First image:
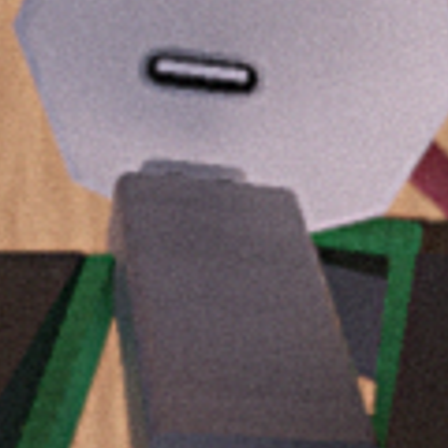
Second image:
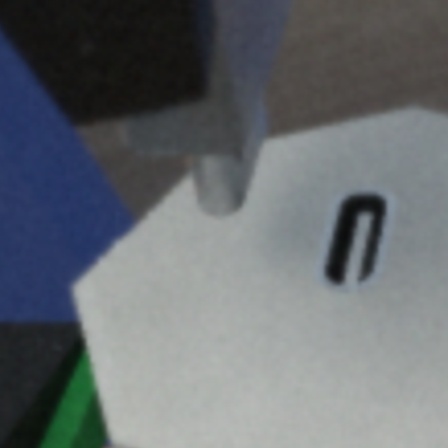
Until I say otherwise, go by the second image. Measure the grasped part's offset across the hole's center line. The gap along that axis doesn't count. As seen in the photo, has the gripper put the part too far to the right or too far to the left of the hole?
It has put it too far to the left.
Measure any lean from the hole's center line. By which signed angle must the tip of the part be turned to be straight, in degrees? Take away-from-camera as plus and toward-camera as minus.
-8°
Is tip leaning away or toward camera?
away
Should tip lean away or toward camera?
toward
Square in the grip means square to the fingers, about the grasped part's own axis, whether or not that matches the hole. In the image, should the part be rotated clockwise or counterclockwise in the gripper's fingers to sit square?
counterclockwise
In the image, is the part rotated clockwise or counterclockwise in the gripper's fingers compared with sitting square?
clockwise
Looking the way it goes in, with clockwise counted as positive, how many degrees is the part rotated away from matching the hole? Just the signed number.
+4
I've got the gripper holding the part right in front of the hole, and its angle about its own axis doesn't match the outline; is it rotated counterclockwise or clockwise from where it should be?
It's rotated 4° clockwise from where it should be.
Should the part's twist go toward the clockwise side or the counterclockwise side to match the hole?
counterclockwise
